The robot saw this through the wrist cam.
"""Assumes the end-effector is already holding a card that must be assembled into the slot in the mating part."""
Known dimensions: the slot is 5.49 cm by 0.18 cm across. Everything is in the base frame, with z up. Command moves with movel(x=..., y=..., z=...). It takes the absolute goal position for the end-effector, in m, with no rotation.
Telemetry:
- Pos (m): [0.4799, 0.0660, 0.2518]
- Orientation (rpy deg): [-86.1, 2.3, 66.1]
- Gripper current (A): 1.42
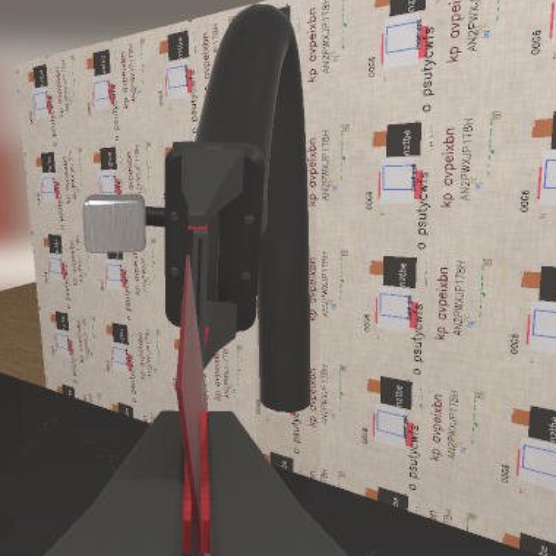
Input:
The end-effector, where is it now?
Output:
[0.4799, 0.0660, 0.2518]
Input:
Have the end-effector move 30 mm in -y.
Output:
movel(x=0.4799, y=0.0360, z=0.2518)
